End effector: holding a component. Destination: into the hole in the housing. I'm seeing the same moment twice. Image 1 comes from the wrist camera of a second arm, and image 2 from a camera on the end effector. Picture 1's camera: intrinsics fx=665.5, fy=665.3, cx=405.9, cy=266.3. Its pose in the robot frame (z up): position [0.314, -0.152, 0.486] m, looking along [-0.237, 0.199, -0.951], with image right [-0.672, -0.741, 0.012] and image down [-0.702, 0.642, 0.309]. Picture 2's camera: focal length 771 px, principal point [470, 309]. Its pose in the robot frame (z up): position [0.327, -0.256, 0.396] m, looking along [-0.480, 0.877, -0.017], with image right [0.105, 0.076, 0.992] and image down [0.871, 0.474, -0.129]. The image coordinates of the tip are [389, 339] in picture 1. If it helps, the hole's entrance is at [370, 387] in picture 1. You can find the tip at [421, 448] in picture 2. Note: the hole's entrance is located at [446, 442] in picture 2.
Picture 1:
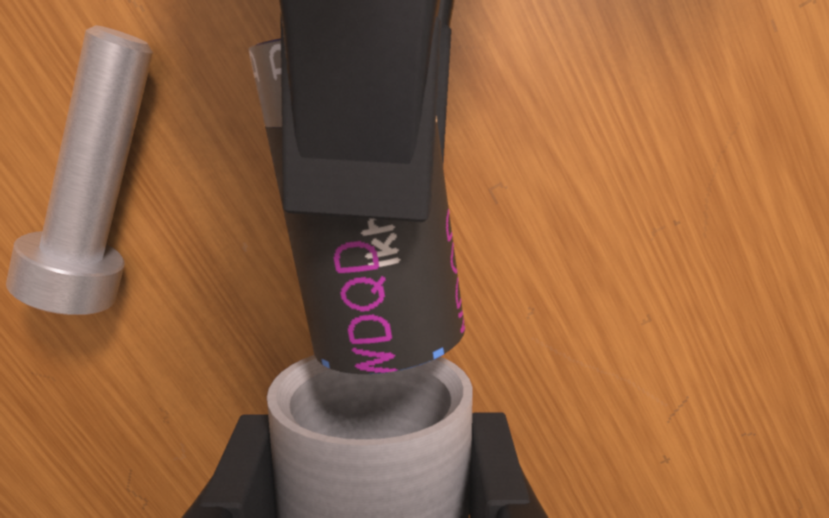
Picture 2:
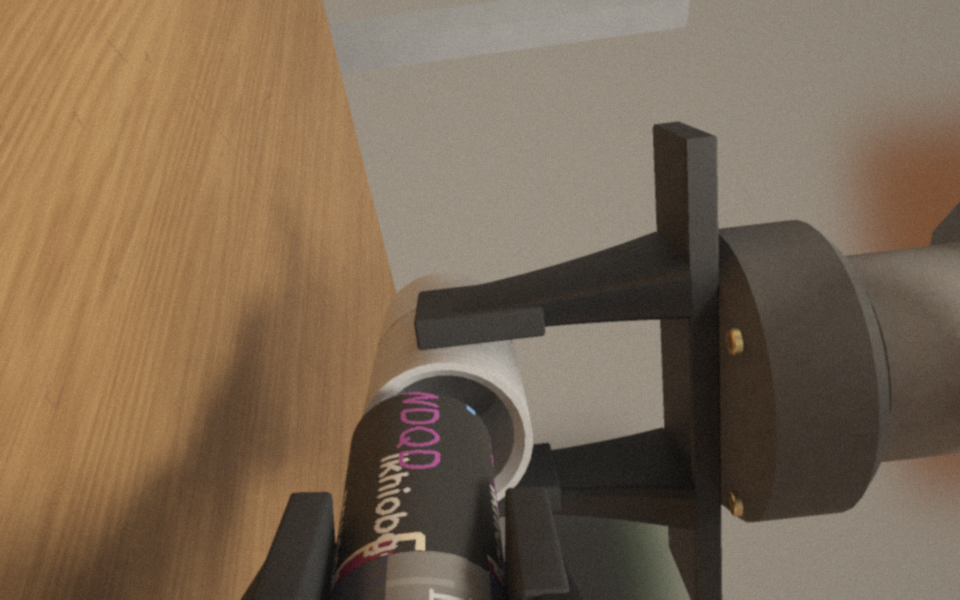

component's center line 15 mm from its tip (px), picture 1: [375, 256]
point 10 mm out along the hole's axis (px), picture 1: [369, 333]
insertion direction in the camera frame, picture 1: [0.01, 0.95, 0.31]
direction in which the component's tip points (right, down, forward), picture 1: [0.15, 0.94, 0.31]
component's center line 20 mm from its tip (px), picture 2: [420, 525]
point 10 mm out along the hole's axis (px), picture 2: [446, 469]
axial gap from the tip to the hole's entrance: 7.0 mm
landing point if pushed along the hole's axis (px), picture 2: [422, 430]
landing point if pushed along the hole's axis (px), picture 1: [390, 375]
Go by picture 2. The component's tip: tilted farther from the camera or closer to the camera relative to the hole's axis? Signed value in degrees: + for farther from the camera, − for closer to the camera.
-8.1
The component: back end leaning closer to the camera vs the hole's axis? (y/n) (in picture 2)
no
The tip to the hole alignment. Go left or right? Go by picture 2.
right
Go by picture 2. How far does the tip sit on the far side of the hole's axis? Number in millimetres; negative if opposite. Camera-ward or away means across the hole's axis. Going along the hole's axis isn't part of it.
-2.5
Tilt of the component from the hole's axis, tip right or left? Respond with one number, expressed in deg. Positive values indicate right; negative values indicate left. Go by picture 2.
-1.3
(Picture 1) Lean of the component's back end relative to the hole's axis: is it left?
yes
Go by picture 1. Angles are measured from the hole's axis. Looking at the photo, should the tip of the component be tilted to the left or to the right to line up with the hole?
To the left.
